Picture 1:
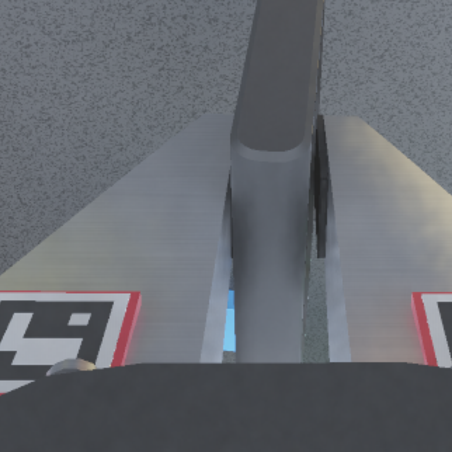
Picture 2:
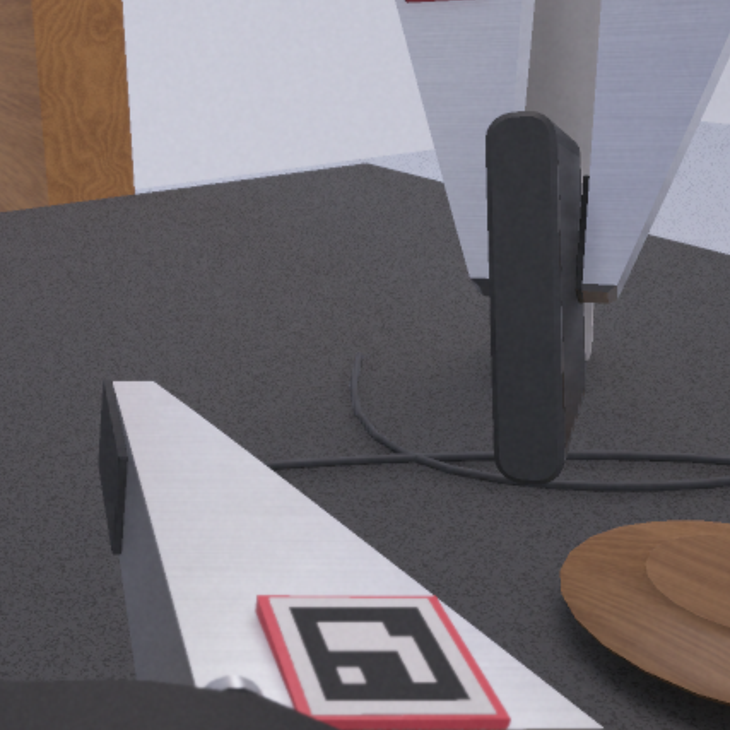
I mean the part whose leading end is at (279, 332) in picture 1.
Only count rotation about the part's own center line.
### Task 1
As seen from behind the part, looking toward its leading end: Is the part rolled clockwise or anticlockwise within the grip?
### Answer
Clockwise
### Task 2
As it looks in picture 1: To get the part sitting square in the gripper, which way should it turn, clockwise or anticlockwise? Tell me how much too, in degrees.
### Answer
Anticlockwise, 4.2°
